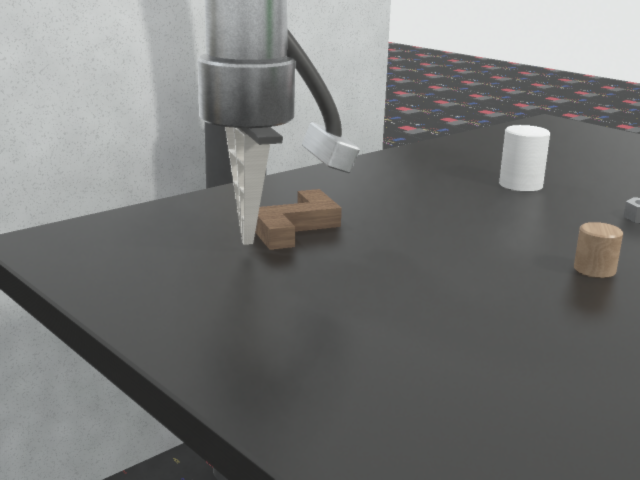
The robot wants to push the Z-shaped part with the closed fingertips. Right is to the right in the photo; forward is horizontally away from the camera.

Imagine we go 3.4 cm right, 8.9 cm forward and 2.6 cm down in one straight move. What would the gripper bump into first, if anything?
The Z-shaped part
